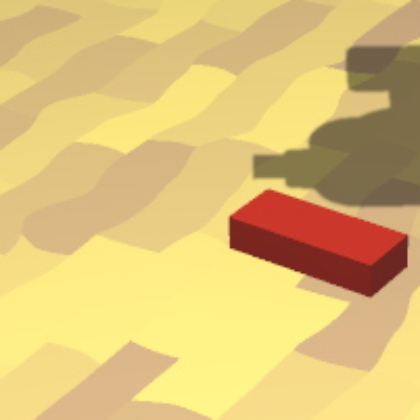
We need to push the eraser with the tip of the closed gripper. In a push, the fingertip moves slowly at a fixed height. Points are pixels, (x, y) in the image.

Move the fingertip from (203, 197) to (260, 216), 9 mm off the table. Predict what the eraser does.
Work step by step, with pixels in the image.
In the image, it goes mostly right.
The center of mass is at (317, 241). Projected to the push's height, it's at (317, 235).
The push's line passes through the center of mass.
Pushing right, through the center of mass, slides it with almost no turn.
Answer: It slides along with almost no turn.
